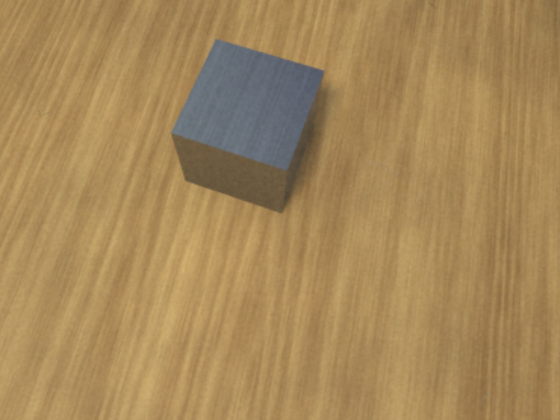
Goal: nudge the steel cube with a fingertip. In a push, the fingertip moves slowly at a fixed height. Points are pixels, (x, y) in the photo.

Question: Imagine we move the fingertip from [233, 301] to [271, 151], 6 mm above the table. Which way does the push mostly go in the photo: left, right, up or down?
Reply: up

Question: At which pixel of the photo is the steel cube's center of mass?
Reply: [250, 129]

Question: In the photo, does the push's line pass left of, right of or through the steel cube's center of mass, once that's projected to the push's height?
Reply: Right of it

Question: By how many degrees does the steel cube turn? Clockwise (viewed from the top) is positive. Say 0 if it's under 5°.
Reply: -21
